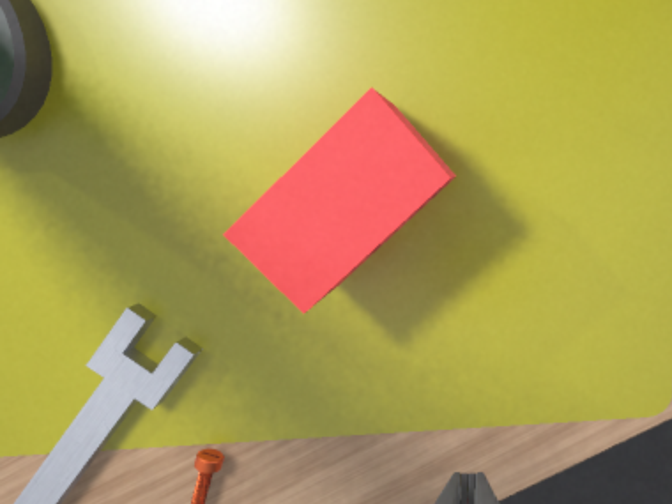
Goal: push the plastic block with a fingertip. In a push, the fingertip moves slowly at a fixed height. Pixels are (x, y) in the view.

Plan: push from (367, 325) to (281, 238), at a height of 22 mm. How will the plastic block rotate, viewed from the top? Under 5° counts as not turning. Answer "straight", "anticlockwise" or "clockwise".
clockwise
